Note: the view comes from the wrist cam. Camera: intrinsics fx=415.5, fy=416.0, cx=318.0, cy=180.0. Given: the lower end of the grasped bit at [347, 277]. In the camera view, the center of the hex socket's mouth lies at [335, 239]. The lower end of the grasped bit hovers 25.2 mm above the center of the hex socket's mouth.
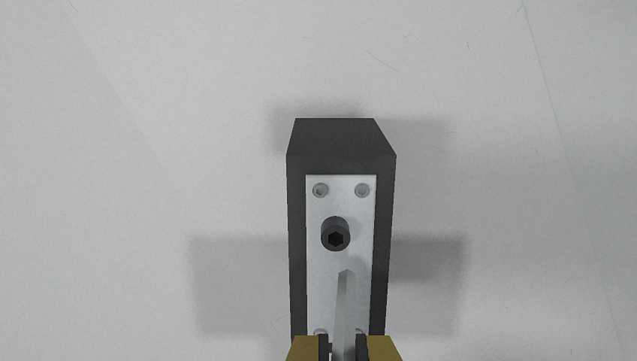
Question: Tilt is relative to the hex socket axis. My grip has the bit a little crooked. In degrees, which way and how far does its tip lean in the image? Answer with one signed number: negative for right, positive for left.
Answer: -5°

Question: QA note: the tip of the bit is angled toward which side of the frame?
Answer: Right

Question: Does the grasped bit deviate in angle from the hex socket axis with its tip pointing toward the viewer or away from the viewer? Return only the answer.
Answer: away

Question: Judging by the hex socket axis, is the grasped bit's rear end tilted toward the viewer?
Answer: yes
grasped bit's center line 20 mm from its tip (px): [345, 312]
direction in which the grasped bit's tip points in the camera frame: [0.09, -0.27, 0.96]
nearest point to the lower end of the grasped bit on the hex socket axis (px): [338, 276]
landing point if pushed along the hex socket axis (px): [342, 240]
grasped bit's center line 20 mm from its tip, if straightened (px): [351, 317]
